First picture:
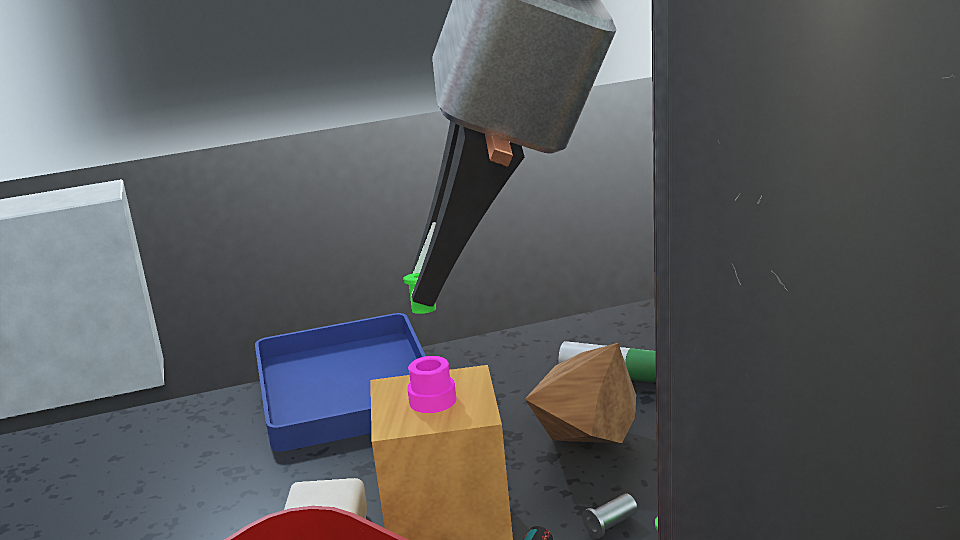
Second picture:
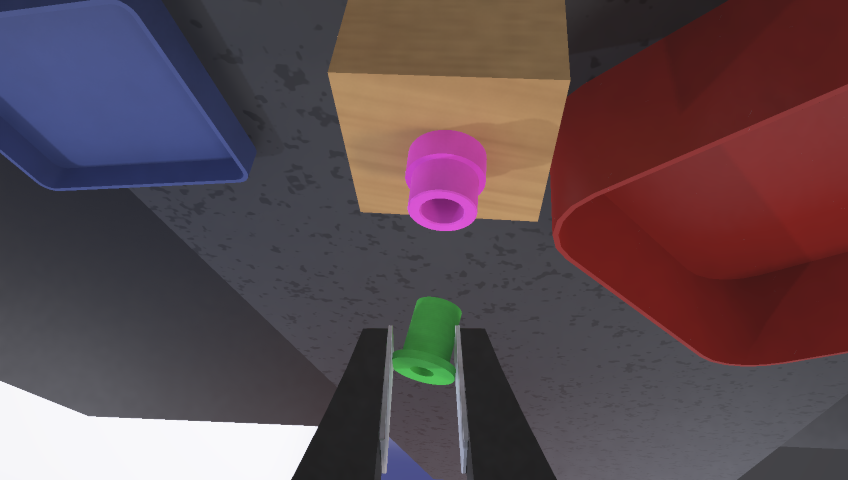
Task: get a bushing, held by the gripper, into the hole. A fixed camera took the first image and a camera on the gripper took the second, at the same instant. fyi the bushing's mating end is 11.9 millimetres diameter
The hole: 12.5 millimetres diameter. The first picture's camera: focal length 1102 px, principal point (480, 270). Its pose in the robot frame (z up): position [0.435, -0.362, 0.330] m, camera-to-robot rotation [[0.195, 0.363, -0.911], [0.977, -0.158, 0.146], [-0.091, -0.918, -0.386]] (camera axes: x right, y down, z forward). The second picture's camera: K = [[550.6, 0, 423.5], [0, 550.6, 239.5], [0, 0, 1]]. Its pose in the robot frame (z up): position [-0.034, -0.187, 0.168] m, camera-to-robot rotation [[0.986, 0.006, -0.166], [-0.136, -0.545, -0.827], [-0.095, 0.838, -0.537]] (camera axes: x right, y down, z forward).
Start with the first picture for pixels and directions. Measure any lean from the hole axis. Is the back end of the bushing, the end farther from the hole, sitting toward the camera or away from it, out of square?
Away from it

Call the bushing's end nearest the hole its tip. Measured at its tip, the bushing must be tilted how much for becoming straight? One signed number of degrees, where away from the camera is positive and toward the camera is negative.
+9°

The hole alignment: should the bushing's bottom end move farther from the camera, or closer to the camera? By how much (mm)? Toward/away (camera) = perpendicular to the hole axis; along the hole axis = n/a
Farther, 2 mm

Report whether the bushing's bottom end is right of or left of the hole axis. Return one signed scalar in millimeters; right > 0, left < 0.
+1

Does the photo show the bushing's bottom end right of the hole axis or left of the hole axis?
Right
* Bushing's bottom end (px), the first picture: (424, 310)
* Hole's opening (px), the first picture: (428, 364)
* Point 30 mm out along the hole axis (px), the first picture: (421, 310)
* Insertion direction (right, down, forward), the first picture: [0.09, 0.92, 0.39]
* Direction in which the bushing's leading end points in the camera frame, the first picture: [0.11, 0.97, 0.23]
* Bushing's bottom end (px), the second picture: (439, 308)
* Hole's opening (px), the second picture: (442, 212)
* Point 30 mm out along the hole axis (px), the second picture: (433, 306)
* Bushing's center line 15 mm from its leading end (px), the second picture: (424, 363)
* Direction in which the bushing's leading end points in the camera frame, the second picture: [0.25, -0.82, 0.52]
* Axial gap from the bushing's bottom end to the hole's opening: 31 mm
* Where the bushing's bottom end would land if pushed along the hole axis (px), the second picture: (447, 210)
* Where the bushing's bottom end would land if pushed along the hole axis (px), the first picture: (430, 366)

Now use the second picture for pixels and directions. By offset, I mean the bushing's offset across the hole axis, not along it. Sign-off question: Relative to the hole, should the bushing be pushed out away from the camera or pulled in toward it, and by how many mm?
Out away from the camera, 1 mm

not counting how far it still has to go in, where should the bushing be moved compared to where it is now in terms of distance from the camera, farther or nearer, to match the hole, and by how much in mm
farther, 1 mm
